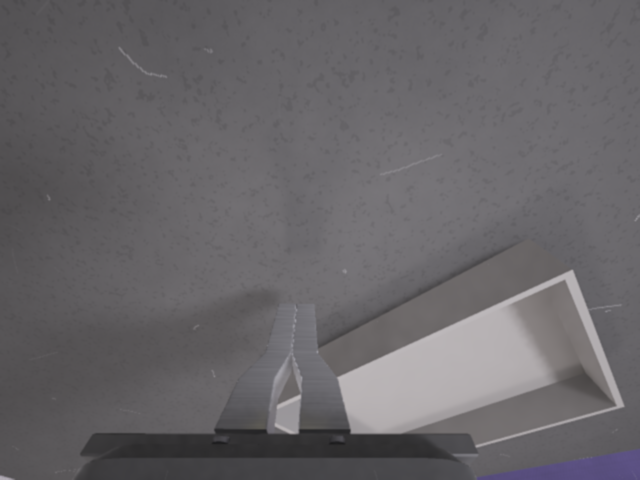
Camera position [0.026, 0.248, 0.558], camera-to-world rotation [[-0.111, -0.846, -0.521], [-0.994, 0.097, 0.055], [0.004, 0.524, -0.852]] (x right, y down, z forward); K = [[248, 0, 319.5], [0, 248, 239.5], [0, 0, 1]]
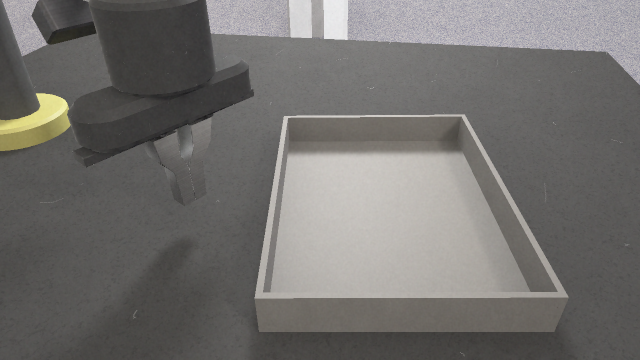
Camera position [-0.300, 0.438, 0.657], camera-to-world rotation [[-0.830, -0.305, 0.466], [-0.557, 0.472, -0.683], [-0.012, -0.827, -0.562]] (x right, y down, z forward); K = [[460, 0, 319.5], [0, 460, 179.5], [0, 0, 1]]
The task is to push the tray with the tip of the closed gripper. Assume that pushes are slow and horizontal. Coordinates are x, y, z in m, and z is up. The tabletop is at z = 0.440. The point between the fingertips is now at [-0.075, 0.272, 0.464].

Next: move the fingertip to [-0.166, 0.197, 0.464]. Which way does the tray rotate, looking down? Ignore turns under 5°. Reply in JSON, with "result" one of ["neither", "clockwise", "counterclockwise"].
{"result": "neither"}

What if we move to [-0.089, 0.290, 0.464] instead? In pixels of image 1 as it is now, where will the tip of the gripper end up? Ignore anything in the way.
[268, 331]
